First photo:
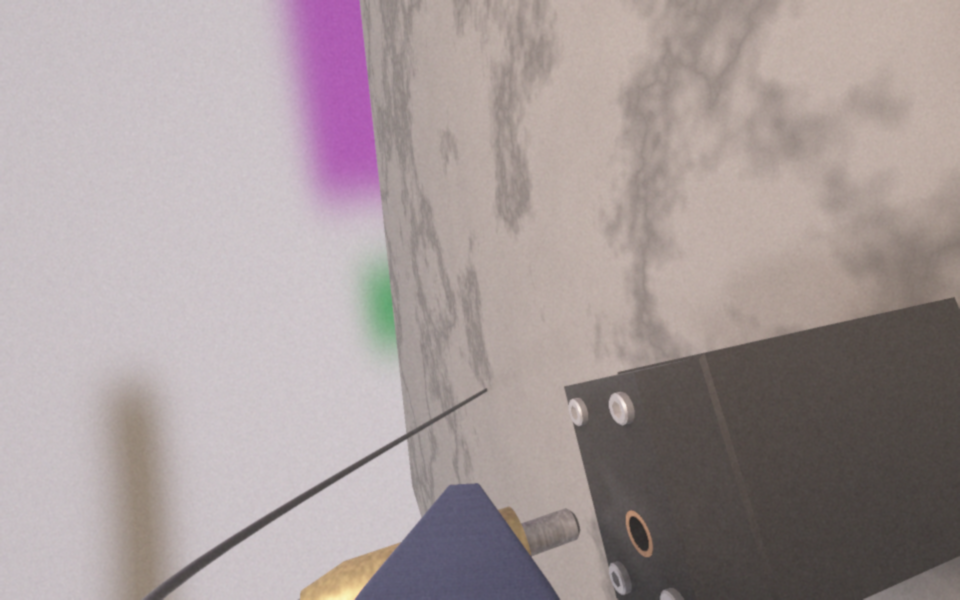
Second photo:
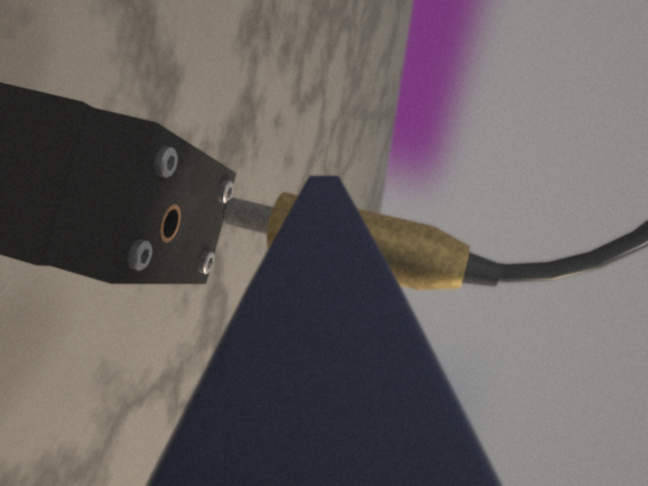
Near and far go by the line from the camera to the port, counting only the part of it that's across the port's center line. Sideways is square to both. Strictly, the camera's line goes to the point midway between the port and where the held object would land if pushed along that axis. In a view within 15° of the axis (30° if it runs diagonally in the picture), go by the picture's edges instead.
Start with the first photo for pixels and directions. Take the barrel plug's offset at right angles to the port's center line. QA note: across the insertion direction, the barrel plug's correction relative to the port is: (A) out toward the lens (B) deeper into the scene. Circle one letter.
A
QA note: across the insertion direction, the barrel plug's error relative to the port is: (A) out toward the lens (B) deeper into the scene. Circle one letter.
B
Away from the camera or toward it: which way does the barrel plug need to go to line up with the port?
toward
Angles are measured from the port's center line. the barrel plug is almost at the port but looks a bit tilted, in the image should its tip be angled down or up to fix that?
its tip should be angled down.
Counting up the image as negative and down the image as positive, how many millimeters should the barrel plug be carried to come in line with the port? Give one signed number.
+4.8 mm
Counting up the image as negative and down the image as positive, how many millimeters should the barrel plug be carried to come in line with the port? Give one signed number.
+4.8 mm
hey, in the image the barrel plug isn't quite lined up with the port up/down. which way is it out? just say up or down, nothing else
up
